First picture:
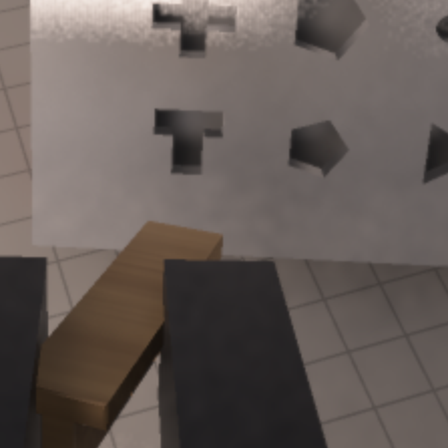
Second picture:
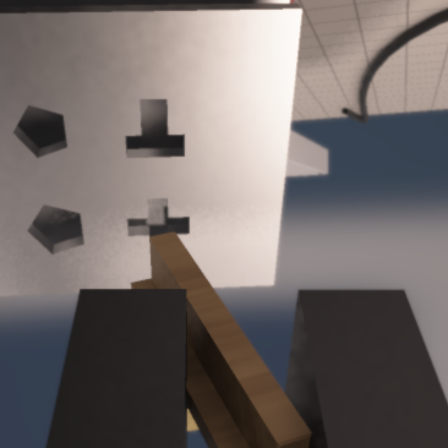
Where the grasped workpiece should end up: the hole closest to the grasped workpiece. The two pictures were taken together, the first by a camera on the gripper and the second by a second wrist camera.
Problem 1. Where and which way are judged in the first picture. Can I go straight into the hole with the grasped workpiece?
No. Tilt the grasped workpiece's back end 17 degrees right, pivoting on its leading end. Move the grasped workpiece 1 mm away from the camera. Then push it straight in.
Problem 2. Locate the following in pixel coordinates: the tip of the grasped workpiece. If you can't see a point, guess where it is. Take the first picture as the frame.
(184, 261)
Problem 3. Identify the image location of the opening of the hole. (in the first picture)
(187, 142)
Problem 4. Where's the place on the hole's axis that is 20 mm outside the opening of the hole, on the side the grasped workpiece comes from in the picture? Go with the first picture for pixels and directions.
(186, 192)
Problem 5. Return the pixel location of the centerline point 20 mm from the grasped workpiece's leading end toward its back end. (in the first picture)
(127, 339)
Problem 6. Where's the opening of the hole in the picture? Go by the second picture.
(154, 129)
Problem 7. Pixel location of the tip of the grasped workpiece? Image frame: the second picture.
(162, 263)
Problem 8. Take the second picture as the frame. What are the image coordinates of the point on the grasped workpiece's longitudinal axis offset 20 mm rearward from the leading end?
(218, 354)
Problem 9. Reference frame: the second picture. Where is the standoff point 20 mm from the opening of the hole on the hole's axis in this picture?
(157, 180)
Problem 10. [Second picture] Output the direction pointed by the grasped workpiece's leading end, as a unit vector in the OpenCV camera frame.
[-0.37, -0.63, 0.68]
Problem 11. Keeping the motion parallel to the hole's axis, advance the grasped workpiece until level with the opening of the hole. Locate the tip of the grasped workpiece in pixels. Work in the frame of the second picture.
(154, 132)
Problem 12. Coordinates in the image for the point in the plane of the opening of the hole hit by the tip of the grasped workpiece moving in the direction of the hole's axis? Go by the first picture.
(187, 138)
